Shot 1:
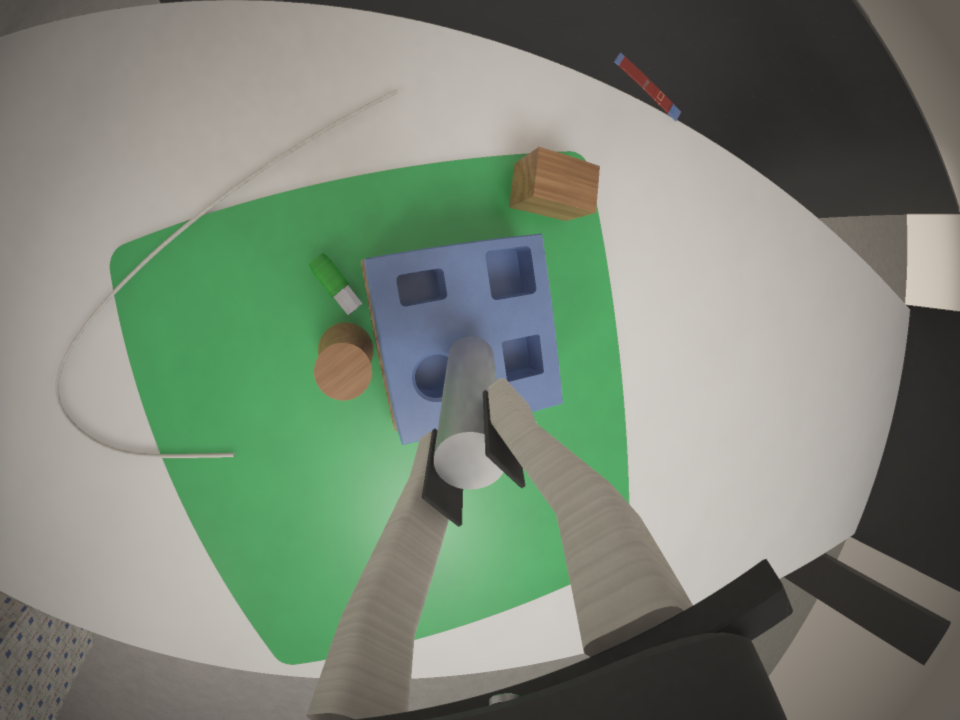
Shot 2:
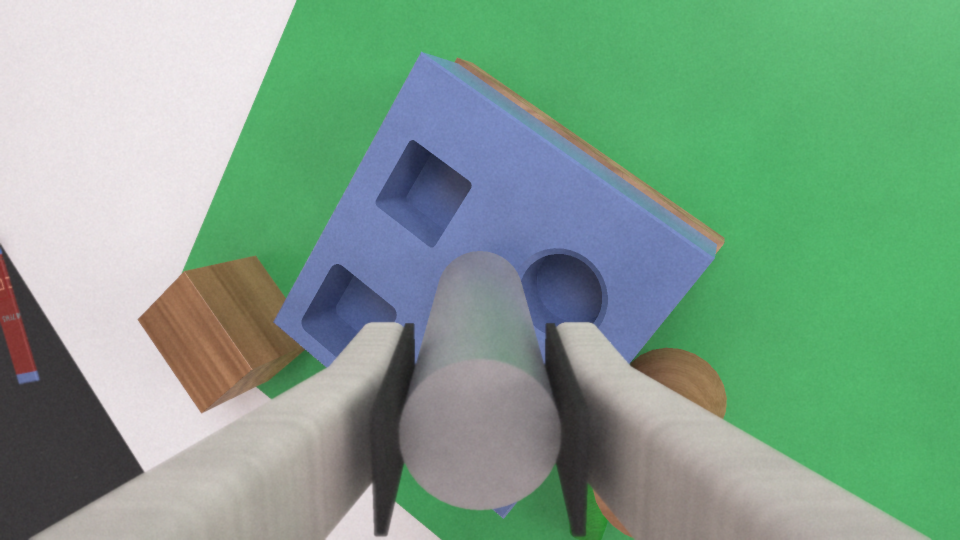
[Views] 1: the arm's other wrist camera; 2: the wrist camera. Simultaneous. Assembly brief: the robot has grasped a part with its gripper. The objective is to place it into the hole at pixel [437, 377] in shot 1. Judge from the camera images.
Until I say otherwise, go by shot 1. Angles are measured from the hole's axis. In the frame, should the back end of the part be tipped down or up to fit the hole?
up

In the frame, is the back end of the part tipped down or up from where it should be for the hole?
down

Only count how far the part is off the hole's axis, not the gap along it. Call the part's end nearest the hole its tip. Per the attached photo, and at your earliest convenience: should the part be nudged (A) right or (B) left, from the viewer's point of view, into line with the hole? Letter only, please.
B

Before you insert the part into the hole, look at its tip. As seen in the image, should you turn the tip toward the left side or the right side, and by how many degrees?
The left side, 16 degrees

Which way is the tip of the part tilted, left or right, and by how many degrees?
Right, 16 degrees

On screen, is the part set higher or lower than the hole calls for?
higher

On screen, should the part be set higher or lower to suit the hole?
lower
